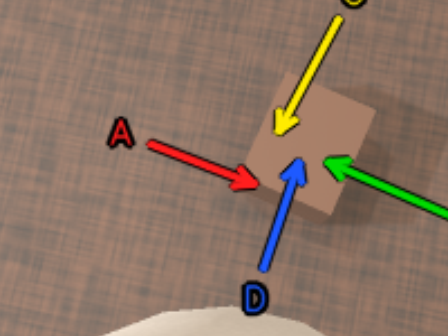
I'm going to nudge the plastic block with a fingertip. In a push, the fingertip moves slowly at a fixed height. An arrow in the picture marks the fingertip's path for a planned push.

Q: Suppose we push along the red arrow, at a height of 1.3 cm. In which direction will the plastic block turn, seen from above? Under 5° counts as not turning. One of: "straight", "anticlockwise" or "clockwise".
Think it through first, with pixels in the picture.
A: The push goes from (150, 144) to (253, 183).
In the picture, it goes mostly right.
The center of mass is at (303, 150). Projected to the push's height, it's at (305, 146).
The push's line passes below the center of mass.
Pushing right, below the center of mass, turns it counterclockwise.
Answer: anticlockwise
